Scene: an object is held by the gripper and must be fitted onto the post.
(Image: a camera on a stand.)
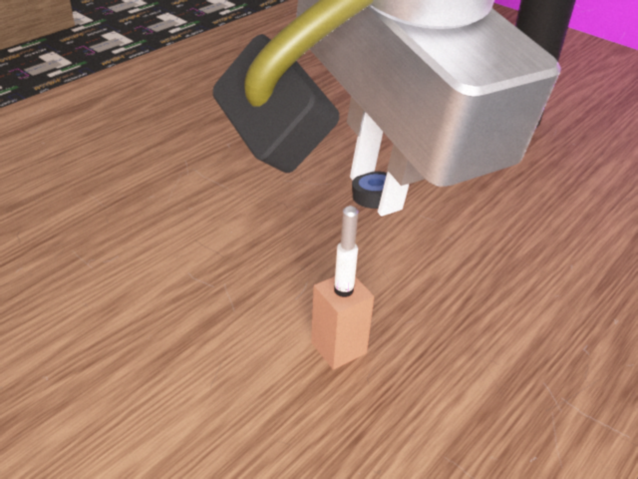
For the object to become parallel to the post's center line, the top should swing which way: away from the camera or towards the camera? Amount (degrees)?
Towards, 7°
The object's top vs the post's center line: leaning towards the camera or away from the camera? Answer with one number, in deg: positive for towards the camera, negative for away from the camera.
-7
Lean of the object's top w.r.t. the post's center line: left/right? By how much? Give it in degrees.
Left, 6°
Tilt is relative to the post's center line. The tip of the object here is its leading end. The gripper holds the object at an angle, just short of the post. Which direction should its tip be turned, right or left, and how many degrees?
Left, 6 degrees
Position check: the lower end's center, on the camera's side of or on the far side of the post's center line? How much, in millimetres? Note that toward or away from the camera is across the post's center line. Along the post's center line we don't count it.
Far side, 7.5 mm
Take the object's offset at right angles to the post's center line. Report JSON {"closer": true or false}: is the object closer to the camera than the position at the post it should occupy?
{"closer": false}
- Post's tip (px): (350,209)
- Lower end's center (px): (375,197)
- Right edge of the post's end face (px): (356,210)
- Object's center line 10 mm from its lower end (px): (375,182)
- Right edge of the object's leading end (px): (399,197)
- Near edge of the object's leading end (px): (374,209)
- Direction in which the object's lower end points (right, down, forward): [0.04, 0.83, 0.55]
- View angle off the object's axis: 60°
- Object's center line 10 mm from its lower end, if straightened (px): (377,183)
